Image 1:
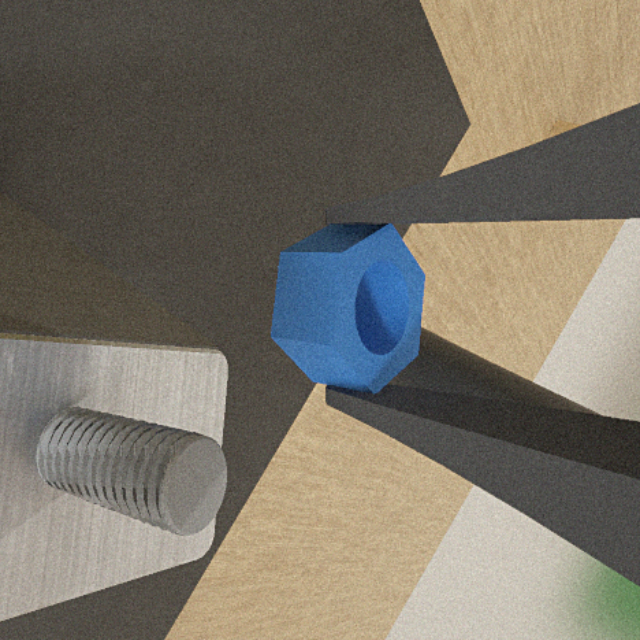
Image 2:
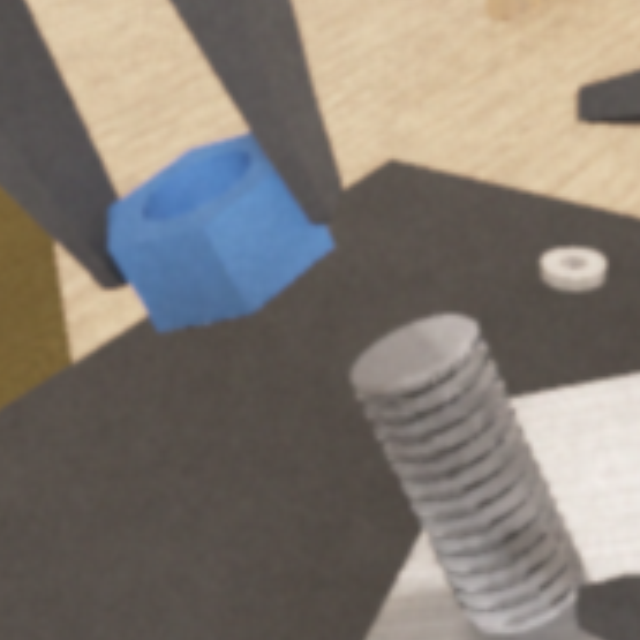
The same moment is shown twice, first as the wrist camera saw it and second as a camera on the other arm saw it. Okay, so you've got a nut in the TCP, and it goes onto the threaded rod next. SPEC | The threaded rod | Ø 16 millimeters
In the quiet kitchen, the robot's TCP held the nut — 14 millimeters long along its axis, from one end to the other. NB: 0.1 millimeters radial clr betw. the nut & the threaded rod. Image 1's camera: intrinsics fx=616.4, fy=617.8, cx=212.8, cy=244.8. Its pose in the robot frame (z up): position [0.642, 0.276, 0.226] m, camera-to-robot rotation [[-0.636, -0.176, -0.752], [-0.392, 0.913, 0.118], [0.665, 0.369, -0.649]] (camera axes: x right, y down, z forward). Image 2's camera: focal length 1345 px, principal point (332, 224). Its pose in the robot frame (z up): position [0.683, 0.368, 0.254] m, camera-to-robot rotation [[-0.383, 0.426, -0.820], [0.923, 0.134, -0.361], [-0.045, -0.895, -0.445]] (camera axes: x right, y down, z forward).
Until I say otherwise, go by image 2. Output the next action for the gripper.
Swing the nut's tail end 9 deg to the far side, pivoting on its leading end. Move the nut 14.4 mm right and 36.0 mm to the near side. Then guide it straight on.
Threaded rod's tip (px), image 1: (198, 485)
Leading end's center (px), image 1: (320, 301)
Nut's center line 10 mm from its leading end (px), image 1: (365, 305)
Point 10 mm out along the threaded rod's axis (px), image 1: (248, 499)
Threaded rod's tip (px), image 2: (411, 348)
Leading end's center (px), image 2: (241, 267)
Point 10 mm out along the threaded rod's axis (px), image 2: (375, 271)
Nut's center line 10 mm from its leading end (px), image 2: (208, 207)
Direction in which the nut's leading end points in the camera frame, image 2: [0.42, 0.81, 0.40]
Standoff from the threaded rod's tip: 7.3 mm
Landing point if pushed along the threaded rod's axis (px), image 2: (264, 313)
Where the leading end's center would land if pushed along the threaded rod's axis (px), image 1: (287, 300)
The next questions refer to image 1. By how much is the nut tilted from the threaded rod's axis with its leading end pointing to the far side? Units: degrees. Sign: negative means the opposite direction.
8
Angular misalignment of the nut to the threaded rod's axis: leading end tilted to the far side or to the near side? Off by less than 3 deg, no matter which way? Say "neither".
Far side
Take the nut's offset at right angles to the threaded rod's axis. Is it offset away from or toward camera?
Away
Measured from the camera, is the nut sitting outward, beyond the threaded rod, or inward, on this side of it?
Outward
